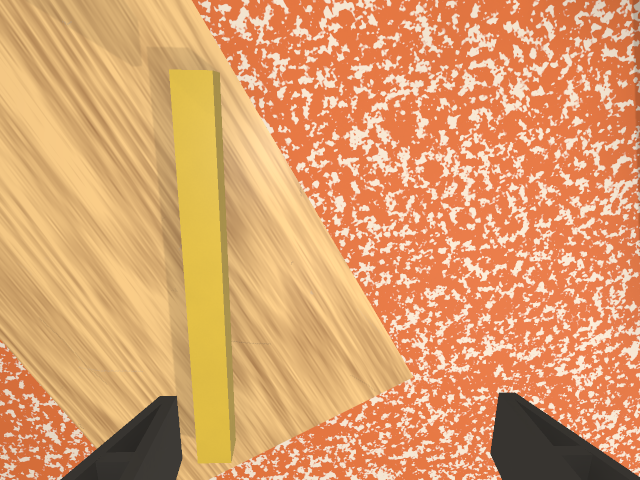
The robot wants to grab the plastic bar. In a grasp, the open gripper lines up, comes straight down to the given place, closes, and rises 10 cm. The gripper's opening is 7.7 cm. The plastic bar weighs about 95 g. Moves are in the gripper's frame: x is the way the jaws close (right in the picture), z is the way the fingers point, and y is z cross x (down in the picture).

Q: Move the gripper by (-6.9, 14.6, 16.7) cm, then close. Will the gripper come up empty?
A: No

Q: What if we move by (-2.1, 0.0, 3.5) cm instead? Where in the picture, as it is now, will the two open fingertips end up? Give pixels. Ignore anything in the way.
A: (141, 352) and (386, 350)

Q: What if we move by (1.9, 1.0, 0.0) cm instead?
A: (259, 459) and (563, 454)

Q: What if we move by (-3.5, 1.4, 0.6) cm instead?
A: (55, 458) and (349, 454)

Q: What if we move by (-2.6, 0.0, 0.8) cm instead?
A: (87, 406) and (385, 403)

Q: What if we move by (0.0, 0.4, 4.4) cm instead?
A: (214, 349) and (442, 347)
